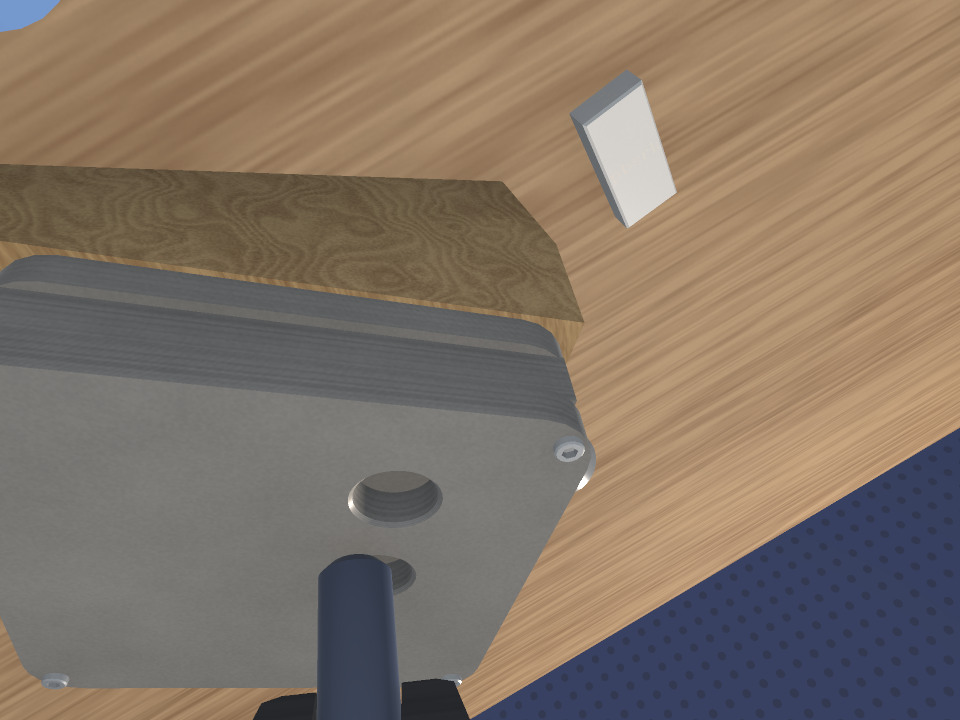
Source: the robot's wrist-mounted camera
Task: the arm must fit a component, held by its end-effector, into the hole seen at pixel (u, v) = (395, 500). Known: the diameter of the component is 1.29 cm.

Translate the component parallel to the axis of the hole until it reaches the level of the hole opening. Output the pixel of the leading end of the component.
[355, 547]

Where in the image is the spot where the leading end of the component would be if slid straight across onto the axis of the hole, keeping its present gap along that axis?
[395, 519]

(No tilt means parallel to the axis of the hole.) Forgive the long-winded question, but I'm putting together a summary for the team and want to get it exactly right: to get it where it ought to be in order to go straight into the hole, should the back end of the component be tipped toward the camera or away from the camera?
Toward

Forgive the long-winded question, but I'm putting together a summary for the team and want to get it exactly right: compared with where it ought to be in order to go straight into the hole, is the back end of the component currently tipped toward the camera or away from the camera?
Away

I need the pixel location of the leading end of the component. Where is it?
[354, 566]

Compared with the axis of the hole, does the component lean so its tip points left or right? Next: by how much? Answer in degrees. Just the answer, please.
4.0 degrees left

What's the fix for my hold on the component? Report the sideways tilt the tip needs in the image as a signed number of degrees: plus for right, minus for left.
4.0°

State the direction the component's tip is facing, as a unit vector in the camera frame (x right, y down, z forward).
[-0.16, -0.72, 0.68]

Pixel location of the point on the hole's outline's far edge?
[394, 525]

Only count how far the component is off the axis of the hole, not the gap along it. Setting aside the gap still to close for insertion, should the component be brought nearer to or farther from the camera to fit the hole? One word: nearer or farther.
nearer

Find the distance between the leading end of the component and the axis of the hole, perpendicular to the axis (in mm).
16
